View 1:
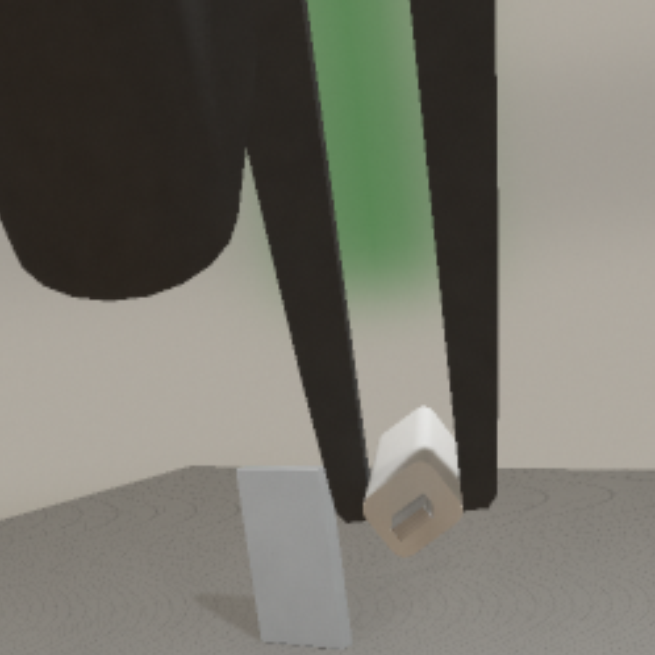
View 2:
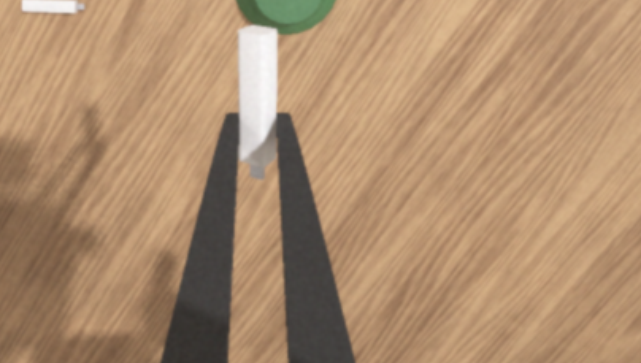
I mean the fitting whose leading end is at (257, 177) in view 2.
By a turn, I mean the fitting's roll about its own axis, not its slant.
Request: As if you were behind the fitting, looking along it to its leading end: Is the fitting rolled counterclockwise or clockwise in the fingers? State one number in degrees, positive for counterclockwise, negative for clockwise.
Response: -31
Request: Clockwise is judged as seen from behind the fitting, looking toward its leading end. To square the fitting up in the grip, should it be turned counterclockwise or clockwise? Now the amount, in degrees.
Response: Counterclockwise, 31 degrees
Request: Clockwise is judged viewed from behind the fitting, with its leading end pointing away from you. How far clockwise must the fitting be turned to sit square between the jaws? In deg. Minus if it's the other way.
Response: -31
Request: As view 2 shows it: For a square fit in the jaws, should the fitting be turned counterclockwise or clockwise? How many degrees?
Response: Counterclockwise, 31 degrees
